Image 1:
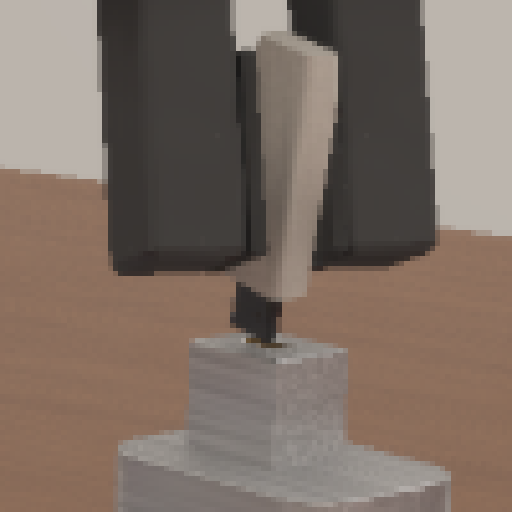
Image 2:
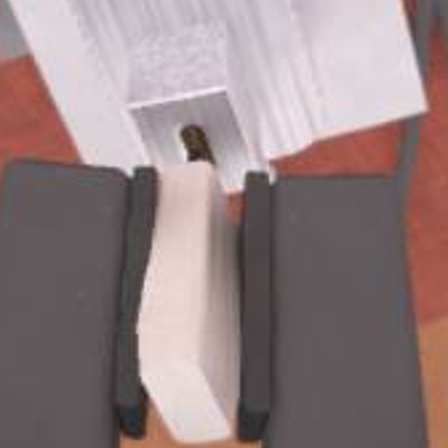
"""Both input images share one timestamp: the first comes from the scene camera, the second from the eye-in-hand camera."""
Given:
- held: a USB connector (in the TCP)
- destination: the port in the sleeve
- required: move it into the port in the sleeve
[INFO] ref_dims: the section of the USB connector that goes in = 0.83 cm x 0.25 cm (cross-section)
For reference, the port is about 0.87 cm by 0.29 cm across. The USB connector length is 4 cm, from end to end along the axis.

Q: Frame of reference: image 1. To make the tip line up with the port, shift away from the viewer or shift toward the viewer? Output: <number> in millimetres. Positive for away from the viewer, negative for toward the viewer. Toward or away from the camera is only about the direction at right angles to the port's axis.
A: -2.9
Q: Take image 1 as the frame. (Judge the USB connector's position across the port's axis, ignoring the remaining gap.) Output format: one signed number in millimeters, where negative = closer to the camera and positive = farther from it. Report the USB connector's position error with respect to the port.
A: 2.9
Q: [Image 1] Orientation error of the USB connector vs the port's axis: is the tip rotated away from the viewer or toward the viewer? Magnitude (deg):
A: 8 degrees away
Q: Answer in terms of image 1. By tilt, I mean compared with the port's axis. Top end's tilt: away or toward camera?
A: toward
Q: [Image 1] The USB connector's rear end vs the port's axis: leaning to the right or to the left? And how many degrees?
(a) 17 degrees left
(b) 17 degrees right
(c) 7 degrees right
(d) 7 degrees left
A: c
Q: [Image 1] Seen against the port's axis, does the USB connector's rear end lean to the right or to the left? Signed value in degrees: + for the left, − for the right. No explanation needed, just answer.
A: -7
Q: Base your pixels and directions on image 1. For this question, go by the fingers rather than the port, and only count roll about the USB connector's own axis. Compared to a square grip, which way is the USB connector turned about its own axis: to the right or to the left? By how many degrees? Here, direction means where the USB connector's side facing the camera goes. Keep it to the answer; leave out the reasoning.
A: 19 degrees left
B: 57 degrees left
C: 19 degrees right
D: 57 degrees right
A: C
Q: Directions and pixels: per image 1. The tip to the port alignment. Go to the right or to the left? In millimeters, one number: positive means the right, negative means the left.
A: 2.1
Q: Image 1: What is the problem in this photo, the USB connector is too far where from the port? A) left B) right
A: A
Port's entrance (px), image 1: (268, 344)
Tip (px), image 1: (253, 333)
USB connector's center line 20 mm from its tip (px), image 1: (275, 189)
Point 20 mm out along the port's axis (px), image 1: (272, 193)
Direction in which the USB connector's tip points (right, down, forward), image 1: [-0.17, 0.98, 0.12]
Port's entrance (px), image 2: (198, 149)
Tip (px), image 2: (204, 174)
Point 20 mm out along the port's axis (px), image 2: (200, 269)
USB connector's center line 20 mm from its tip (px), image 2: (197, 273)
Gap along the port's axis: 0.9 mm
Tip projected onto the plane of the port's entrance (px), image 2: (204, 169)
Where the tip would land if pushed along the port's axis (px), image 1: (252, 339)
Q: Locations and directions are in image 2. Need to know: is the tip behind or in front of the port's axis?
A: Behind
